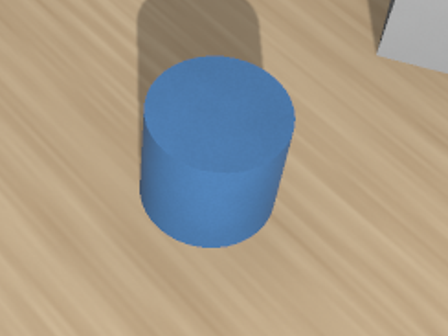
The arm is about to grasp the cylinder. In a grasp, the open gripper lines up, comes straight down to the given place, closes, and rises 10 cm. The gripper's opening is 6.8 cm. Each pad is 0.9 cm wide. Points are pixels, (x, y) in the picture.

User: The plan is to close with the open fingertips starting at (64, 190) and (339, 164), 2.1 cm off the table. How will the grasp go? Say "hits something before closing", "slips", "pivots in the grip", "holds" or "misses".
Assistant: holds
